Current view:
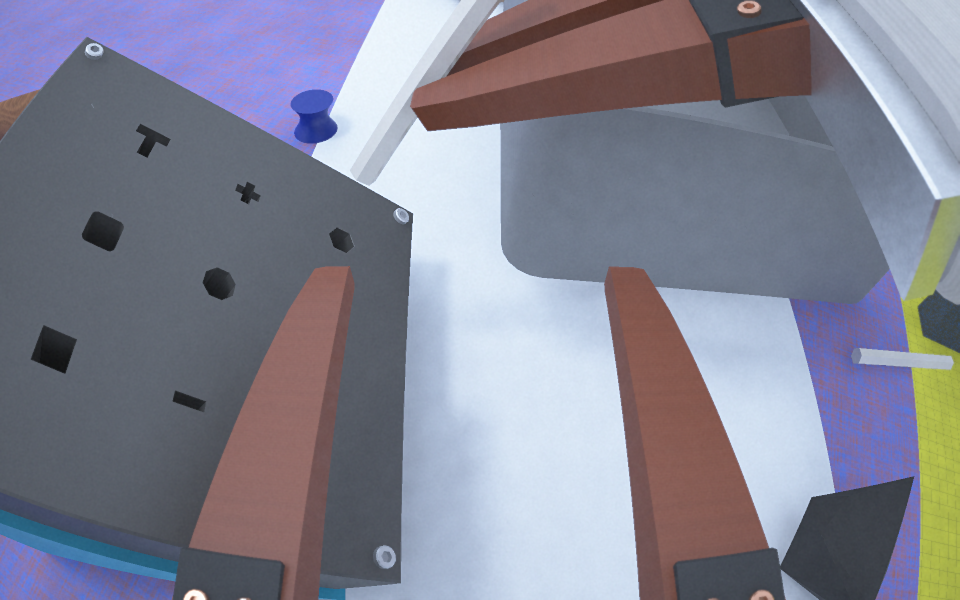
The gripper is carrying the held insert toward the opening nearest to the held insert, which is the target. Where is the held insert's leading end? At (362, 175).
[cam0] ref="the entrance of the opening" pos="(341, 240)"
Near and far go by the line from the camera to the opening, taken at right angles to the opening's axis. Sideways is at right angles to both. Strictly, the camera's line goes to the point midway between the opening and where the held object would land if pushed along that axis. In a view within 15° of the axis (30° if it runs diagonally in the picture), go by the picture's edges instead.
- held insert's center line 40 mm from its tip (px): (451, 42)
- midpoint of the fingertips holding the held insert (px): (421, 92)
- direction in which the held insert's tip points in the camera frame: [-0.56, 0.61, 0.56]
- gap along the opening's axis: 23.2 mm
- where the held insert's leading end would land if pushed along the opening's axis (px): (315, 225)

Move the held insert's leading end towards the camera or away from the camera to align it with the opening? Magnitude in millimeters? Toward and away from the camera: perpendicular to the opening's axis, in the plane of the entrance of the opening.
away, 3.2 mm

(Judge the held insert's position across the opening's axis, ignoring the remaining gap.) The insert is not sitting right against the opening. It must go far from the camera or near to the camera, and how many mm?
Far from the camera, by 3.2 mm.

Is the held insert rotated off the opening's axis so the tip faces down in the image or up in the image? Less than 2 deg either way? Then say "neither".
down

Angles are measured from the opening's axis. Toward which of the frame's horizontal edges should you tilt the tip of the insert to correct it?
Toward the top edge
